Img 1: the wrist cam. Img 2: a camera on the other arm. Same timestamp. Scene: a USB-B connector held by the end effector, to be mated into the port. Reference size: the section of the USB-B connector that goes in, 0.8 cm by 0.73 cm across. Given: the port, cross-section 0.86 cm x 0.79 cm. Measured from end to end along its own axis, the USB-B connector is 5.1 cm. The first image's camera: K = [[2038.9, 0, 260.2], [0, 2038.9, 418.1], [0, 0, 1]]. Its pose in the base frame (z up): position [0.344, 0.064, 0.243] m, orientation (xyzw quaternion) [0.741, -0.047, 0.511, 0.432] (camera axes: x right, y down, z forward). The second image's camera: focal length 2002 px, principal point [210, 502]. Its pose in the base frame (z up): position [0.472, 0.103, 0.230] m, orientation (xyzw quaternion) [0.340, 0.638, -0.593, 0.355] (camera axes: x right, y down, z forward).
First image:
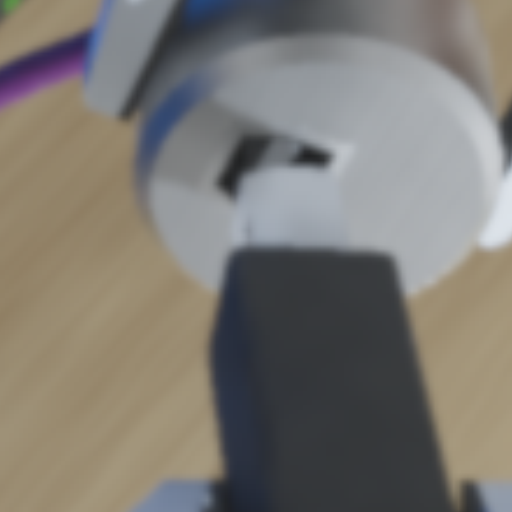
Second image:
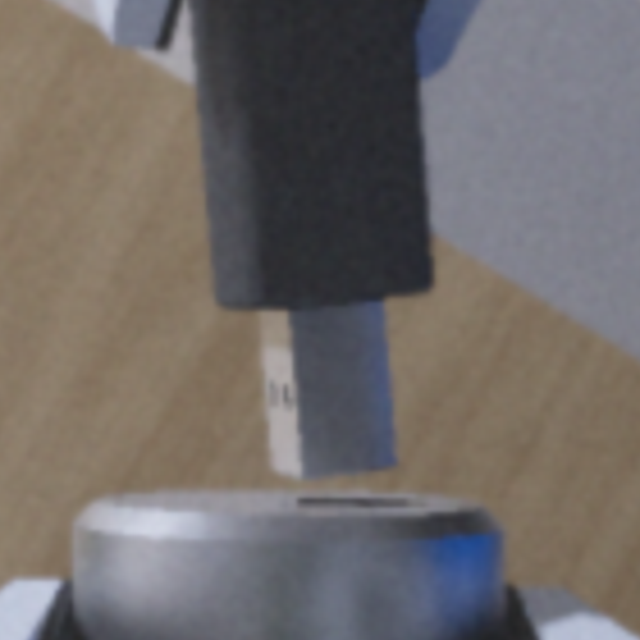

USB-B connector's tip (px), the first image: [280, 203]
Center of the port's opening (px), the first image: [271, 174]
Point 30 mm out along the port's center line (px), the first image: [273, 451]
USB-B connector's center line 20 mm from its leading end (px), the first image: [313, 378]
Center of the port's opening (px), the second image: [352, 502]
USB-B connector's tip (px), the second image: [336, 470]
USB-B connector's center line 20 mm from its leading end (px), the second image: [313, 187]
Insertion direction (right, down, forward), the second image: [-0.01, 1.00, 0.06]
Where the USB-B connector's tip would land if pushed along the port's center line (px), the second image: [336, 502]
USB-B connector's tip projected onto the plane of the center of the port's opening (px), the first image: [280, 184]
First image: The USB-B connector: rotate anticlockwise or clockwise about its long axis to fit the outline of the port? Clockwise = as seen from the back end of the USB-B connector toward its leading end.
Clockwise
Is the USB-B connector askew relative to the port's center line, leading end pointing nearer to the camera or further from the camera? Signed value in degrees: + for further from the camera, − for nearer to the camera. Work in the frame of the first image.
1.1
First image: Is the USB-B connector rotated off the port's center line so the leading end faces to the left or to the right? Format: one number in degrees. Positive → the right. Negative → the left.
-6.6
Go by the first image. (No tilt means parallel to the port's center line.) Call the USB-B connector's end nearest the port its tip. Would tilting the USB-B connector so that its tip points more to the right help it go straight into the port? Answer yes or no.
yes
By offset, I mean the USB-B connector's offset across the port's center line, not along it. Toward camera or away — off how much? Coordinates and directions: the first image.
1.1 mm away from the camera.
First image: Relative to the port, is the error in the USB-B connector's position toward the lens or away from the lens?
Away from the lens
